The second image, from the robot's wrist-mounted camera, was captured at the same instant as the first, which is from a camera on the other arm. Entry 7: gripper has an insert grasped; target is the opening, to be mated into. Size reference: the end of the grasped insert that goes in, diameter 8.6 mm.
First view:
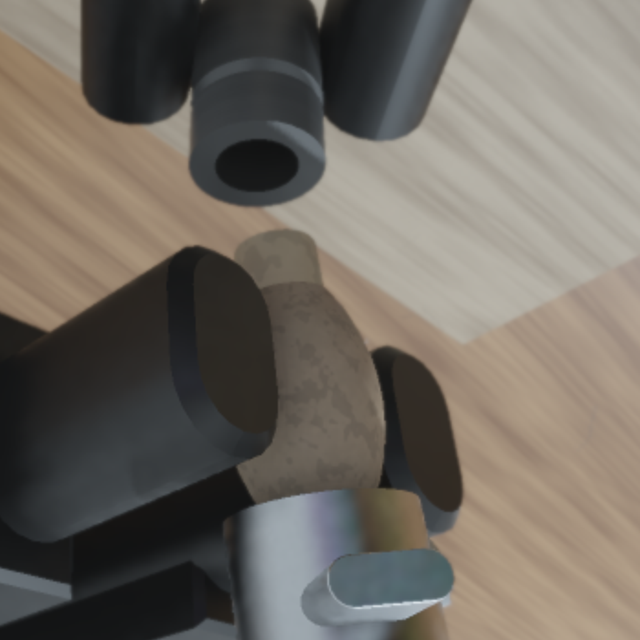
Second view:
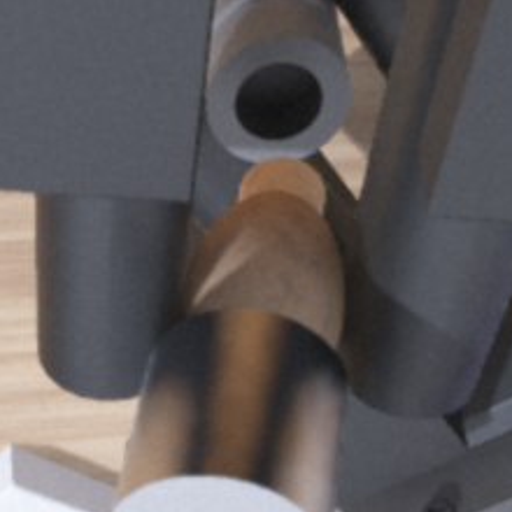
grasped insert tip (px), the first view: (273, 247)
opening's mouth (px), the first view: (256, 166)
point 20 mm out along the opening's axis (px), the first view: (258, 320)
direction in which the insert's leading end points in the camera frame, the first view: [-0.09, -0.90, 0.42]
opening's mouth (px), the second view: (278, 102)
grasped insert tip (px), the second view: (283, 191)
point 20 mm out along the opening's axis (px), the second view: (294, 226)
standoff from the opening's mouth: 12.0 mm
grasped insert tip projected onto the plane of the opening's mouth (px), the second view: (274, 120)
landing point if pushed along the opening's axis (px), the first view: (272, 158)
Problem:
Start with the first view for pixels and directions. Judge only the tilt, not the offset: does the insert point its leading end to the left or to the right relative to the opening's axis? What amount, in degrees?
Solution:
left, 7.7°
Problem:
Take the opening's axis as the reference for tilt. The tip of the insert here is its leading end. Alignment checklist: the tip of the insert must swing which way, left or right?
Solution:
right
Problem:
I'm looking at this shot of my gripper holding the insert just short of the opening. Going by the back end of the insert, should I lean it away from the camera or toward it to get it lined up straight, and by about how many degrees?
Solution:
Toward the camera, 8.2°
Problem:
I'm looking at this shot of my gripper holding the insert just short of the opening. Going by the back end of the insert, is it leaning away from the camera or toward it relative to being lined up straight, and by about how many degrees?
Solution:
Away from the camera, 8.2°
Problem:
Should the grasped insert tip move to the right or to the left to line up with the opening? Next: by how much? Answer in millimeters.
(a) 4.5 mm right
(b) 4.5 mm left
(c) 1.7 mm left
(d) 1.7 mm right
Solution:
c
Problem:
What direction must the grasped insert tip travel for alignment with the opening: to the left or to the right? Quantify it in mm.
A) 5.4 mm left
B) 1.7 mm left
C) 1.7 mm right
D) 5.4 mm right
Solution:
B
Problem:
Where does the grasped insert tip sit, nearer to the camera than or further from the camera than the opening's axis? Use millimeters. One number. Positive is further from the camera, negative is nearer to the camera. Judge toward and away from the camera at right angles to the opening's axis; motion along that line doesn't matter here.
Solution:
-1.2
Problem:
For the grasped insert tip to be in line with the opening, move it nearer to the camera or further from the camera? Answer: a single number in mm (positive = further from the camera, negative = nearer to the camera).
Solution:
+1.2
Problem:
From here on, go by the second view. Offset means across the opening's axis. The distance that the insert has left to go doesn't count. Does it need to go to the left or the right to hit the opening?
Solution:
right
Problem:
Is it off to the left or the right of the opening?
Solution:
left
